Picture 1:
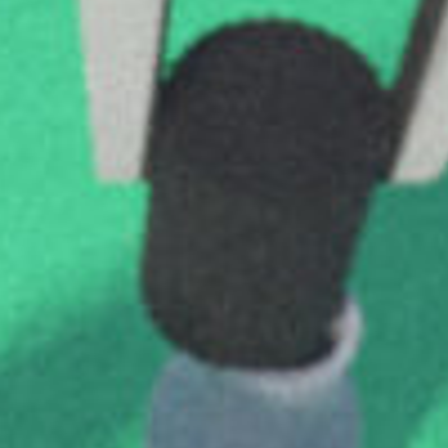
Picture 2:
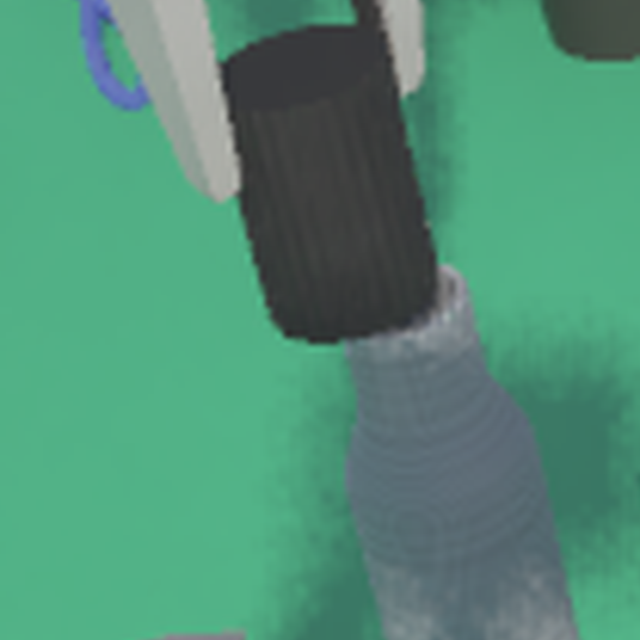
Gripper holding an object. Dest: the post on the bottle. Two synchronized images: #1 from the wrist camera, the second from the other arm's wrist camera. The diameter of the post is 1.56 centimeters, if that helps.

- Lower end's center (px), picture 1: [239, 282]
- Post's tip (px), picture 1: [282, 315]
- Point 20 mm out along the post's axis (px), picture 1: [311, 208]
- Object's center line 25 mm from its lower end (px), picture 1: [268, 140]
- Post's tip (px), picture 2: [401, 298]
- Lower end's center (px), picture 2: [355, 292]
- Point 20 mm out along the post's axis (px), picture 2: [365, 150]
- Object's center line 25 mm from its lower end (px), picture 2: [306, 104]
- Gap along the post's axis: 2.6 mm
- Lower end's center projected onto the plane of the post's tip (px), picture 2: [359, 311]
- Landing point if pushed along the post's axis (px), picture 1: [236, 295]

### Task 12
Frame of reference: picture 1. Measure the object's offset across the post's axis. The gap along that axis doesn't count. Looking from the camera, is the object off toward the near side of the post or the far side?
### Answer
Far side

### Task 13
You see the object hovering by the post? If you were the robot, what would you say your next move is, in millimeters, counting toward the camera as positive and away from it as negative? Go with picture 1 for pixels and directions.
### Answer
+1.0 mm
